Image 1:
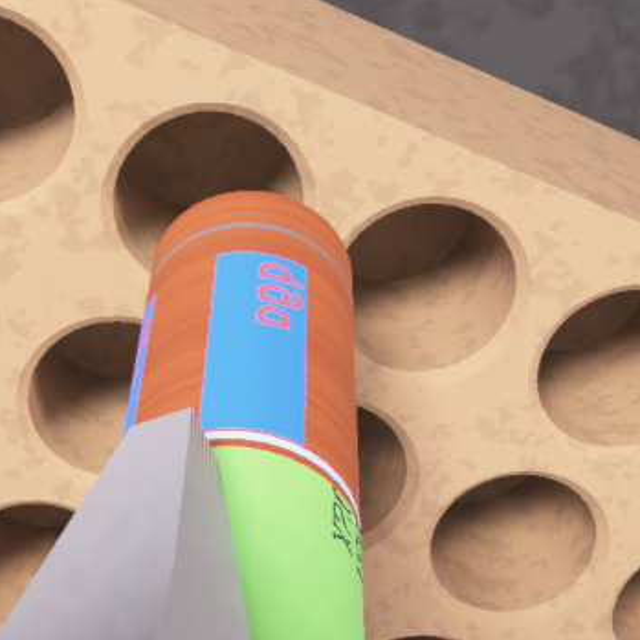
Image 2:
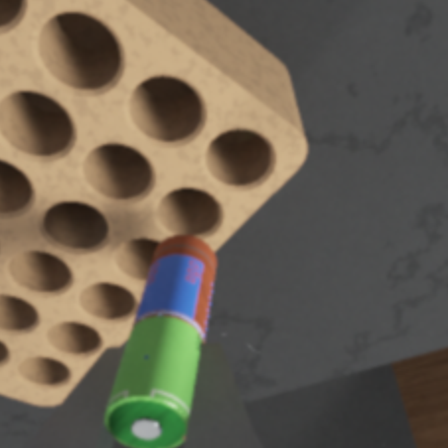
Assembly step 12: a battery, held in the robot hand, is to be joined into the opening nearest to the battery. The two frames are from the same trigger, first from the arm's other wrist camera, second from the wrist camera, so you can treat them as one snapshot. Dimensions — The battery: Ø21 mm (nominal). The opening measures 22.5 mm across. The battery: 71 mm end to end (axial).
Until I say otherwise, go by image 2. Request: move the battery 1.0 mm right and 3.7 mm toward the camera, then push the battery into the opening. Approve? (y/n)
No. Swing the battery's tail end 7 degrees right and 7 degrees away from the camera, pivoting on its leading end. Then make that move, and slide it straight in.
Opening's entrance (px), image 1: [208, 208]
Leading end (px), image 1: [251, 277]
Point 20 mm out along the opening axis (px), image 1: [215, 278]
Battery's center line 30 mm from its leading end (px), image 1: [238, 459]
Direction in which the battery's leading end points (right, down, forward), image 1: [0.07, -0.61, 0.79]
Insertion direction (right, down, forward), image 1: [-0.02, -0.49, 0.87]
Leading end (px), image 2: [185, 259]
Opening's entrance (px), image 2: [188, 215]
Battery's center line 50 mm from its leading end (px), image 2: [160, 366]
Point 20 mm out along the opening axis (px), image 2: [188, 252]
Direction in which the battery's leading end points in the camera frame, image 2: [0.02, -0.62, 0.79]
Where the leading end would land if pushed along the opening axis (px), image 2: [185, 223]
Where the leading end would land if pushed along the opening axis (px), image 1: [241, 209]
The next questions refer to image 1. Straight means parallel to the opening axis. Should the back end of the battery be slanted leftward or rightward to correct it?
It should be slanted rightward.
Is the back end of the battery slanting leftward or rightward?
It slants leftward.
